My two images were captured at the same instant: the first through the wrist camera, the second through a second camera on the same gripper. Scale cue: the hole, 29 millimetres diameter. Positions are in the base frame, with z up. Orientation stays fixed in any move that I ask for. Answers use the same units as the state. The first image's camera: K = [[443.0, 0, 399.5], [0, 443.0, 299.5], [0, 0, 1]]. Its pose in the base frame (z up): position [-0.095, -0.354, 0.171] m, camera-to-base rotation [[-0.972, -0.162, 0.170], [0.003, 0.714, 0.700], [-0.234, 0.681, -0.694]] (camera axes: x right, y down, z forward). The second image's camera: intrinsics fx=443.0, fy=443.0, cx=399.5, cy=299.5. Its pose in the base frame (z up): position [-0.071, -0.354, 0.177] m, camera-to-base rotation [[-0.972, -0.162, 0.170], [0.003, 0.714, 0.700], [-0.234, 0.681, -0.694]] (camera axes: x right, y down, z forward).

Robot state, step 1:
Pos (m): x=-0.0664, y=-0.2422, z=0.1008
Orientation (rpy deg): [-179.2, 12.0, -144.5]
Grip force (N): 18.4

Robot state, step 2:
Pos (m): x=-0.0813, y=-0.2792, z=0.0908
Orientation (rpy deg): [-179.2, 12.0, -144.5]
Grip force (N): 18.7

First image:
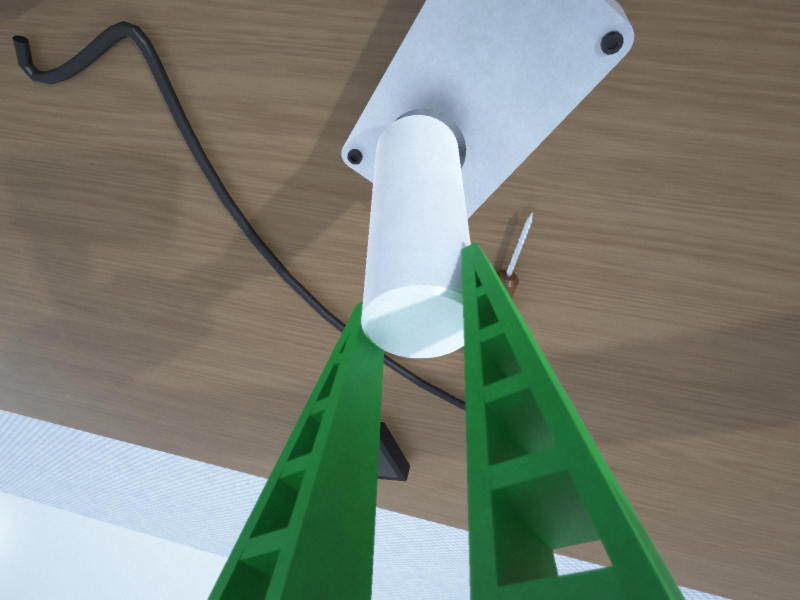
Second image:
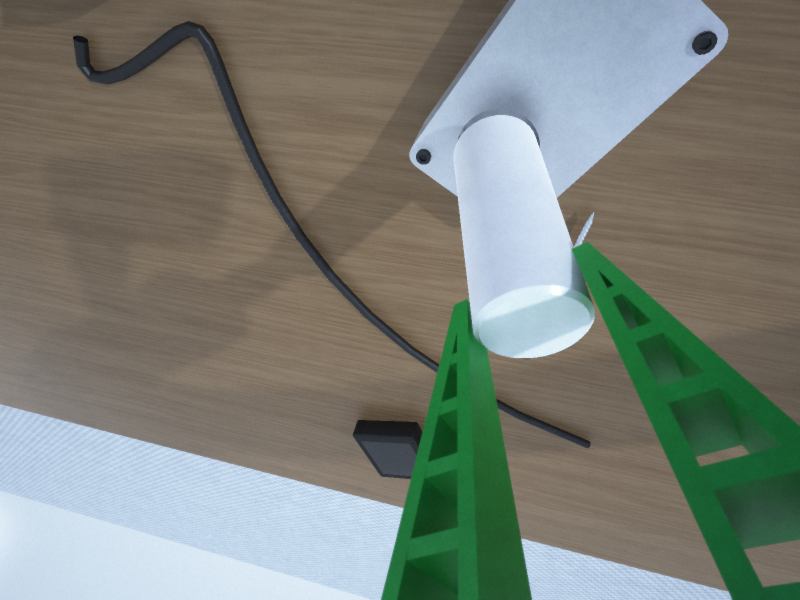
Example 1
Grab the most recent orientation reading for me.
[-179.2, 12.0, -144.5]
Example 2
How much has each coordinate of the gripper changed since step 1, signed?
x=-0.0149, y=-0.0370, z=-0.0100
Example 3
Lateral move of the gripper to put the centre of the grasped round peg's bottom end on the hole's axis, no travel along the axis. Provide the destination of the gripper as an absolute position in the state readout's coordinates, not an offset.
x=-0.0820, y=-0.2748, z=0.0908
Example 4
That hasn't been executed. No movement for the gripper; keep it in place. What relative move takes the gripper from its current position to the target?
x=0.0000, y=0.0000, z=0.0000
